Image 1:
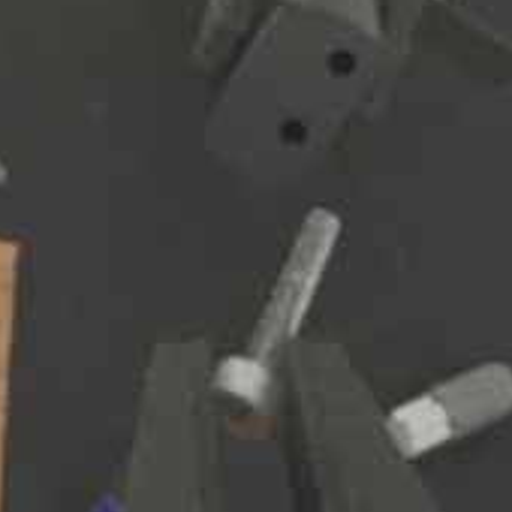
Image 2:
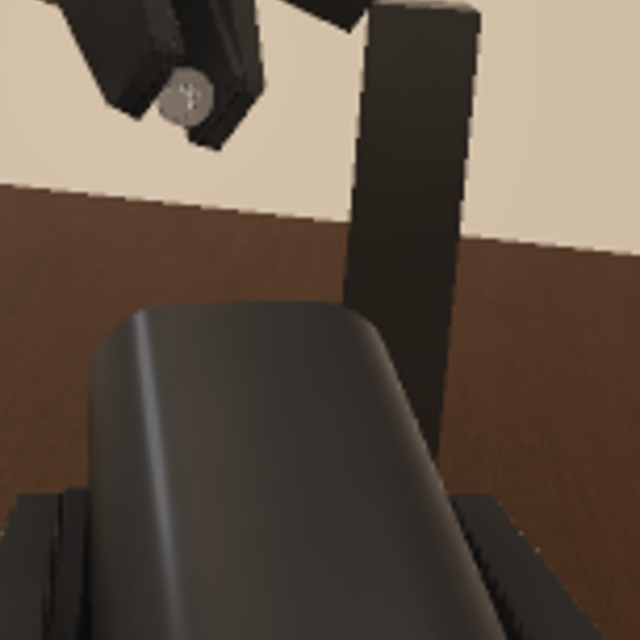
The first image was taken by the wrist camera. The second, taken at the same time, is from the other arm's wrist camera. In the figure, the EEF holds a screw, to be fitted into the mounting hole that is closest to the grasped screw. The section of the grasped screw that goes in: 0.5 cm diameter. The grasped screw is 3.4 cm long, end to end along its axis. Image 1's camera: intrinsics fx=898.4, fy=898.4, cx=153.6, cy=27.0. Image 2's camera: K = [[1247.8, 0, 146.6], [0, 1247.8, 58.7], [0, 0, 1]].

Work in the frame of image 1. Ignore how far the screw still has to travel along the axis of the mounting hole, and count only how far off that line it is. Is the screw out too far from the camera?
No
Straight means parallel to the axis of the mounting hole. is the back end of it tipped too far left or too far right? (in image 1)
left
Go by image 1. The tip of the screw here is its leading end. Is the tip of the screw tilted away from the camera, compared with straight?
No
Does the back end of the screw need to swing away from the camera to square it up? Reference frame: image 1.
No
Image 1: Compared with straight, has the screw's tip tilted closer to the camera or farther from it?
Closer to the camera.
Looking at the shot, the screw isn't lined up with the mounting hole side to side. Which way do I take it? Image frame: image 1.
Right
